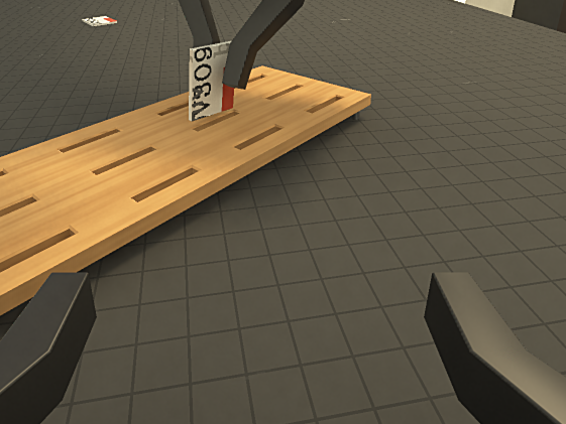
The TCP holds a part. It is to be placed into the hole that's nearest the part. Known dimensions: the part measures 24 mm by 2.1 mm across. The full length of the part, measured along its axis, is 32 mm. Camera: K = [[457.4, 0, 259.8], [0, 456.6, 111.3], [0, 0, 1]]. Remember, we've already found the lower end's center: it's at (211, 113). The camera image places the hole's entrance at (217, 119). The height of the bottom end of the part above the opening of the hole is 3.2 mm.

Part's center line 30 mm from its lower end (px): (214, 49)
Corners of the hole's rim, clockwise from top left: (191, 127), (234, 110), (240, 112), (197, 130)
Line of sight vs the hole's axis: 66°
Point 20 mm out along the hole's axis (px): (214, 77)
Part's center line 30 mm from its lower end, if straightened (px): (207, 48)

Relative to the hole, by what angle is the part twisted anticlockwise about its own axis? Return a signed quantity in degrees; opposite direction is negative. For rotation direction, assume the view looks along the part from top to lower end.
-2

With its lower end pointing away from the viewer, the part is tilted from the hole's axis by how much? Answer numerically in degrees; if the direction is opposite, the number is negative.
2

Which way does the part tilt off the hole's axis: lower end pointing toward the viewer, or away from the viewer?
Away

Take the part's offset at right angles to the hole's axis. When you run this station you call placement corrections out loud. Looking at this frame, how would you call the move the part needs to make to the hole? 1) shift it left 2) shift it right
2

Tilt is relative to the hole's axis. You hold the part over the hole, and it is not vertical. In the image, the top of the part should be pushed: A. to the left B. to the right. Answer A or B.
A

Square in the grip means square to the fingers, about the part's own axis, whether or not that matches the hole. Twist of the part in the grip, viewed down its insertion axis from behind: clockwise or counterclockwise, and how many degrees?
Clockwise 26°

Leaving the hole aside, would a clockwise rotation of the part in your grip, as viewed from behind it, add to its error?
Yes
